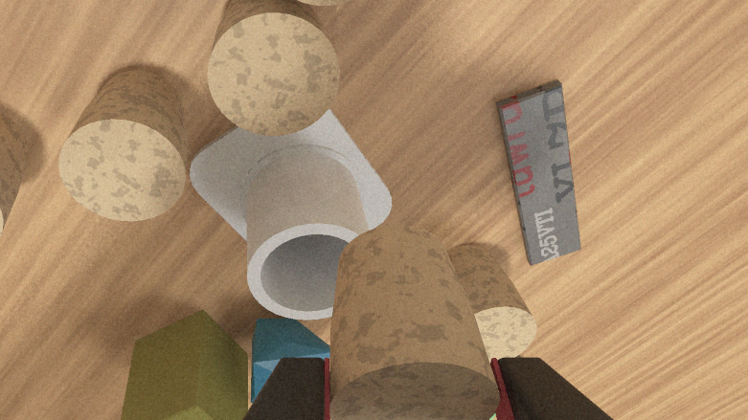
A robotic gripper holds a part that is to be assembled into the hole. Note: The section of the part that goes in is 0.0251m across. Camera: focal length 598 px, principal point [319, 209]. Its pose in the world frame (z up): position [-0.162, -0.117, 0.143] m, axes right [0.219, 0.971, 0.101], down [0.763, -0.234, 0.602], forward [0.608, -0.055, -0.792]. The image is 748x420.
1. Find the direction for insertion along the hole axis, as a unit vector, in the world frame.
[0.00, 0.00, -1.00]
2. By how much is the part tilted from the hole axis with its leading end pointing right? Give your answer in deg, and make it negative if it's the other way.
6
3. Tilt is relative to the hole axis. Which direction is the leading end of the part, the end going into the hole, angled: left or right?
right
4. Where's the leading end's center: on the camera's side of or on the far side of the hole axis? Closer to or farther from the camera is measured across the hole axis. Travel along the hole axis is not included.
camera's side
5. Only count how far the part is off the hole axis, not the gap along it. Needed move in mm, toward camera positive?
-21.9 mm
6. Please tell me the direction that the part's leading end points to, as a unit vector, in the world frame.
[-0.09, 0.10, -0.99]
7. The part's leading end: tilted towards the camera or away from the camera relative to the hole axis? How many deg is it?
towards, 5 deg
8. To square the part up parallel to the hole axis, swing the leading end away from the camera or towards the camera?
away
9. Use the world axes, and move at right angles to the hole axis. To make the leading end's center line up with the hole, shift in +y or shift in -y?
-y
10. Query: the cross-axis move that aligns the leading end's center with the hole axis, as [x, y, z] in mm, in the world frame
[21.0, -18.5, 0.0]
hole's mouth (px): [313, 274]
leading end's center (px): [392, 263]
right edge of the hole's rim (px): [364, 264]
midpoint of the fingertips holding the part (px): [408, 367]
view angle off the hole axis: 44 deg
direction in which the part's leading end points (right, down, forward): [-0.02, -0.69, 0.73]
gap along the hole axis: 24.2 mm
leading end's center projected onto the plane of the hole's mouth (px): [371, 191]
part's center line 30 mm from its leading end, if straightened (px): [431, 394]
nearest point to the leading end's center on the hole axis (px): [323, 351]
